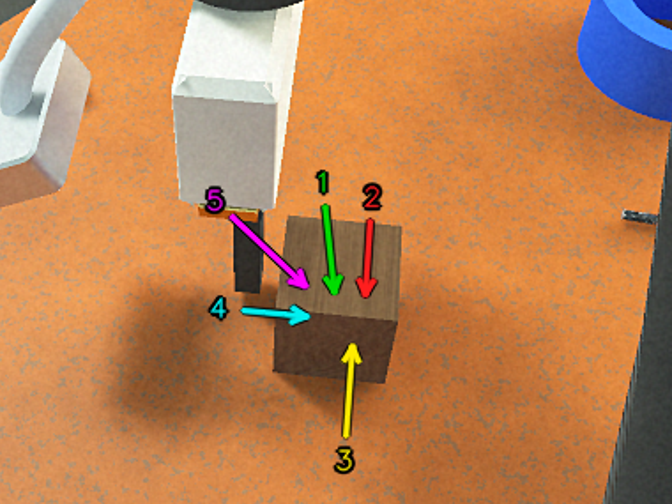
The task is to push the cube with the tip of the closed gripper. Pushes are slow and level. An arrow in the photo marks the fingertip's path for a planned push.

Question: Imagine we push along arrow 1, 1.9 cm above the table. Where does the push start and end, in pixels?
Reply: From (325, 206) to (334, 291)

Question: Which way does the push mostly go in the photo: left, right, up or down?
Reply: down

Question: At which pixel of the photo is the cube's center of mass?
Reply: (336, 300)

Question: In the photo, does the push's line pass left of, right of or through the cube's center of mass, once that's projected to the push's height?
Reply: Through it

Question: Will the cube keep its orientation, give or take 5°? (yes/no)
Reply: yes
